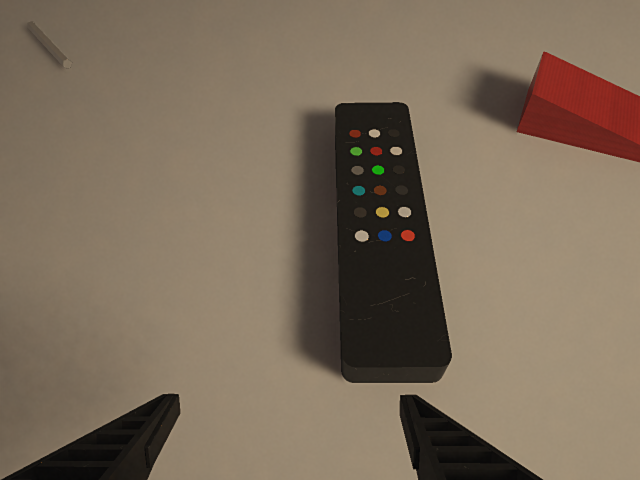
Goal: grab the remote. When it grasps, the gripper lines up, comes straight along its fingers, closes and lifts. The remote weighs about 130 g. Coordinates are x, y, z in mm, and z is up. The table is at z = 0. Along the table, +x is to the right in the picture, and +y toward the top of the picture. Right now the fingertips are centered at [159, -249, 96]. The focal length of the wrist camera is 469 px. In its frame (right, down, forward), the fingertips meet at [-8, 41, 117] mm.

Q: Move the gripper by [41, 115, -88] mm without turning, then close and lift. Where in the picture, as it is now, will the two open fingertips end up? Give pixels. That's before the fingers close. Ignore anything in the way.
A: [334, 241] and [434, 241]

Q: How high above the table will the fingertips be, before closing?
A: 8 mm

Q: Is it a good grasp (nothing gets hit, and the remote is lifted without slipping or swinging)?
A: Yes.

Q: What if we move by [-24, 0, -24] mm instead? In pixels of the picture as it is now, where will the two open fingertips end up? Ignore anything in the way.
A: [120, 429] and [307, 430]

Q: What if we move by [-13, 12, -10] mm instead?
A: [149, 372] and [343, 373]

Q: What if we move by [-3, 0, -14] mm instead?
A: [181, 419] and [381, 420]

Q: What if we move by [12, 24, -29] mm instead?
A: [252, 358] and [418, 359]
